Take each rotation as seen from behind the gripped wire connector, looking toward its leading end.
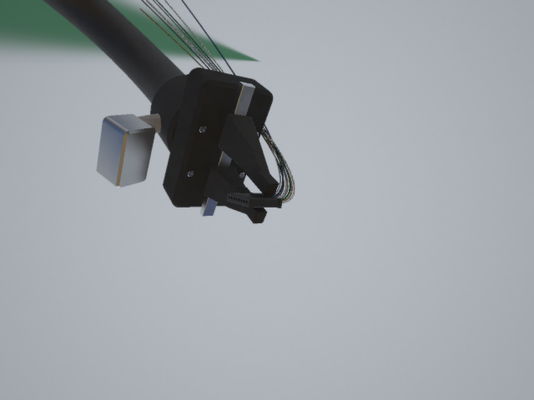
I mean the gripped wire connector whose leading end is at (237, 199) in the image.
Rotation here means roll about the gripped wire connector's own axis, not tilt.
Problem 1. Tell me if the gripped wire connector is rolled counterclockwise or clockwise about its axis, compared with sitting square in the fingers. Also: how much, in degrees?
clockwise, 27 degrees
